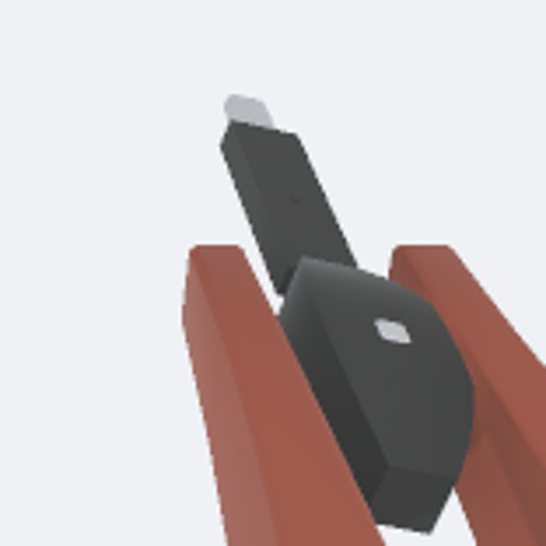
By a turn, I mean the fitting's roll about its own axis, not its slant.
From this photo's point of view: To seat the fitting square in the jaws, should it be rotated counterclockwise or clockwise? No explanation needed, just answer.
Counterclockwise
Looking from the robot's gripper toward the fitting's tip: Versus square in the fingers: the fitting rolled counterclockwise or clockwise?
Clockwise
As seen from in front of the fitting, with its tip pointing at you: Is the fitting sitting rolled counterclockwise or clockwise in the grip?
Counterclockwise
